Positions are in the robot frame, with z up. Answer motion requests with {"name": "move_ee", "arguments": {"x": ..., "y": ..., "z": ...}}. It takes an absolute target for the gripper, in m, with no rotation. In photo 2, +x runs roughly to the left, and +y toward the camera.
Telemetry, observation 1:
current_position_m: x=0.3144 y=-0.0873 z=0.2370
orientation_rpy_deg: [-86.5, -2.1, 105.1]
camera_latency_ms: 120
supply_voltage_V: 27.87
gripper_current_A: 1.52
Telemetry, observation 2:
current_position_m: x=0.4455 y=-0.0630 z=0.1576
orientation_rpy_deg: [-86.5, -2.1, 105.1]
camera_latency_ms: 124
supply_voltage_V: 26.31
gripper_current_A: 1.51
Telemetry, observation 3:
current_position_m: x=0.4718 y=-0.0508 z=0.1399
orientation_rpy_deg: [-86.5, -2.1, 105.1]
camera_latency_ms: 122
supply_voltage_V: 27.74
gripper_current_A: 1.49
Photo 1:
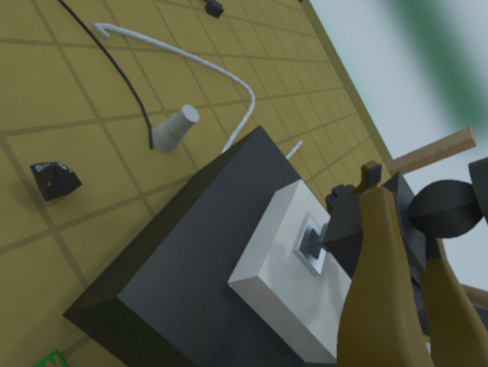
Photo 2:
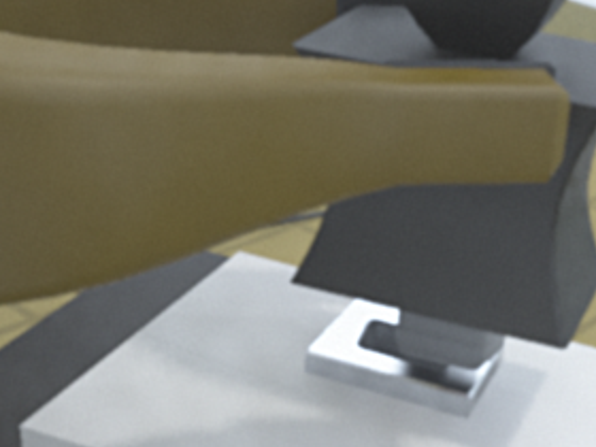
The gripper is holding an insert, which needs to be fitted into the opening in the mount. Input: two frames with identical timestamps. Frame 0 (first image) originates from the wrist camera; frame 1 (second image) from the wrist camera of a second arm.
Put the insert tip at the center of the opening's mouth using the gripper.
{"name": "move_ee", "arguments": {"x": 0.4770, "y": -0.0552, "z": 0.1372}}

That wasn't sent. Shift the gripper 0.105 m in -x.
{"name": "move_ee", "arguments": {"x": 0.3668, "y": -0.0508, "z": 0.1399}}
